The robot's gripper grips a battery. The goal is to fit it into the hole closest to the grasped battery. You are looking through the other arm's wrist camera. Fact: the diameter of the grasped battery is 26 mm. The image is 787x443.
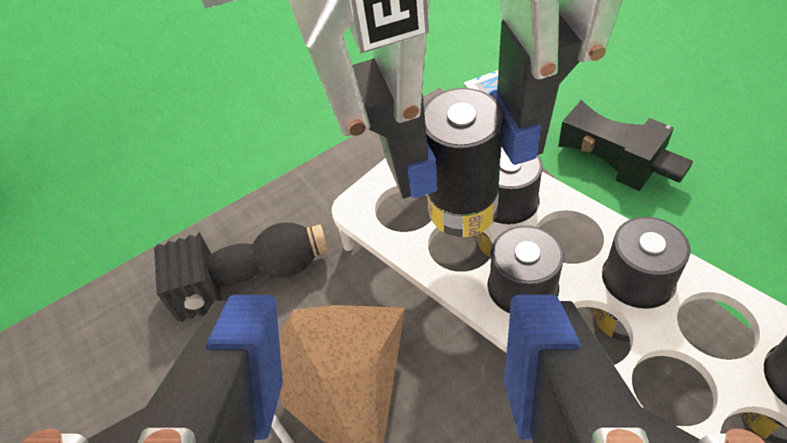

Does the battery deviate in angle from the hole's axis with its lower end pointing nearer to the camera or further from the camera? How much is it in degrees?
further, 4°

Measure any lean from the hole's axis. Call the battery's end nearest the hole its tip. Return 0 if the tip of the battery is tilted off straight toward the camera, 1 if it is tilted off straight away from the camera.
1

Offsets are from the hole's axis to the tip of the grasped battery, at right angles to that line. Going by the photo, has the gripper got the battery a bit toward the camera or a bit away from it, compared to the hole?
A bit toward the camera, 2.2 mm.

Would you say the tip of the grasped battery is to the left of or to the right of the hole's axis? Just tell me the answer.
right

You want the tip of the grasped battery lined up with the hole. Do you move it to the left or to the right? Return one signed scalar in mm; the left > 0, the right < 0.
0.9
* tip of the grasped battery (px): (462, 208)
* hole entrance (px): (460, 244)
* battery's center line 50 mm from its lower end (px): (461, 115)
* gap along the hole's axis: 25.7 mm
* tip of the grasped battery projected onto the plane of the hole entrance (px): (463, 248)
